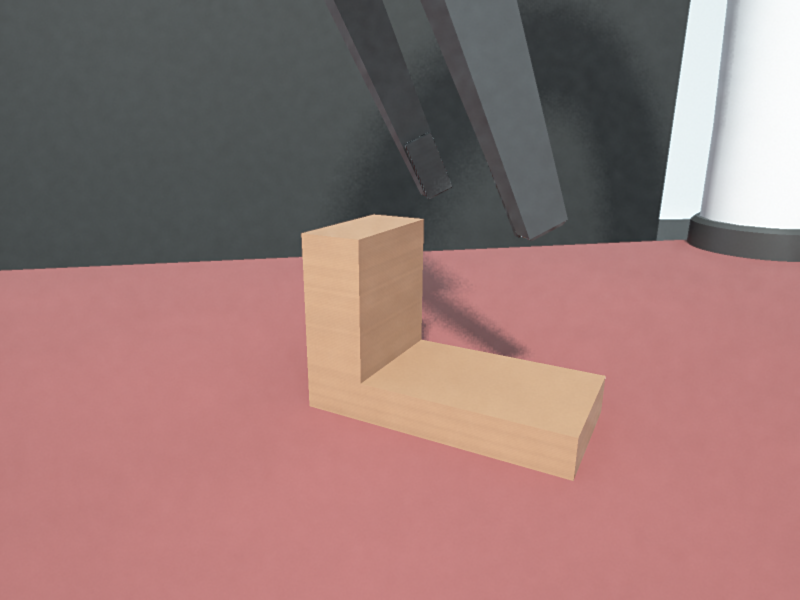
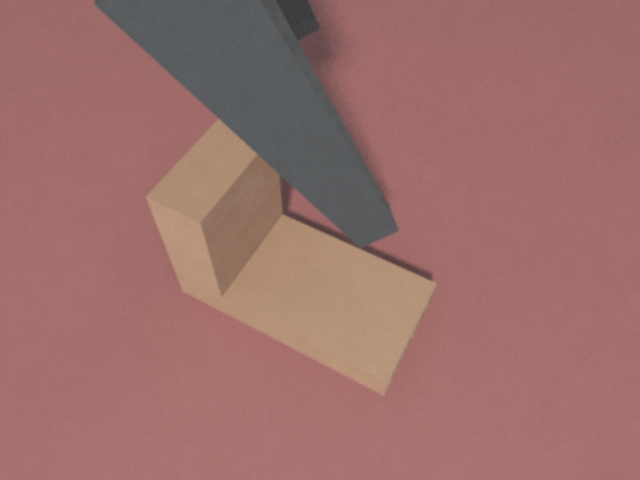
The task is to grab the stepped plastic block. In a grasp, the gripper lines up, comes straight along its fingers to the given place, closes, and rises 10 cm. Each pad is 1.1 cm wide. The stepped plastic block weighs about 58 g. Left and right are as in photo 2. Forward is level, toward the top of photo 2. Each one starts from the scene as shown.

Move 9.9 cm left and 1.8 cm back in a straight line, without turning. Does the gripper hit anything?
No

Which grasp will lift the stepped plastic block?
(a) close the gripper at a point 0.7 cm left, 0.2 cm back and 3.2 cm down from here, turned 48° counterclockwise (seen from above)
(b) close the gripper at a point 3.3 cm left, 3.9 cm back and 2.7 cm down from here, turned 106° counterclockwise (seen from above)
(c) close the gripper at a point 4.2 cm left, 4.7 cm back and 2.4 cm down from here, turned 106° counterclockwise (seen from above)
(a)

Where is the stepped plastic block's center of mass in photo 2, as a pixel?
[270, 252]

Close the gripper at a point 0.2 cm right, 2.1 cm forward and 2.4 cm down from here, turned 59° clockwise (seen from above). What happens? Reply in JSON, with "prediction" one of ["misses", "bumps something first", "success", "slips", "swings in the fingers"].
{"prediction": "bumps something first"}

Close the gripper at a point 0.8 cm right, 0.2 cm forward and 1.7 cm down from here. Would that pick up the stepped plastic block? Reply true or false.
false

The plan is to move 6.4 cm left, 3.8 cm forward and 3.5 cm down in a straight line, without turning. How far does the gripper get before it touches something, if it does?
About 3.4 cm

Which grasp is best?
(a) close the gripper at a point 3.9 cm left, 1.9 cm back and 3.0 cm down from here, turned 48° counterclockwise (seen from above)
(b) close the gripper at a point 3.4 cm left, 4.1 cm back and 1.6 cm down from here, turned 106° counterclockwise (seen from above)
(a)

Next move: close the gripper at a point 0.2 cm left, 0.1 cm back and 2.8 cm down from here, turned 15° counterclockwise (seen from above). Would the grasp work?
No.

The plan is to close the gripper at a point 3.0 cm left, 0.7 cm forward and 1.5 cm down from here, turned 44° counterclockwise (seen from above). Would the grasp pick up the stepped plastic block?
Yes.

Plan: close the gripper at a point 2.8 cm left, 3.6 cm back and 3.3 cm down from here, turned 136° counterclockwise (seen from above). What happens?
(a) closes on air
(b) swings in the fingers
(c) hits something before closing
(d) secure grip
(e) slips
a
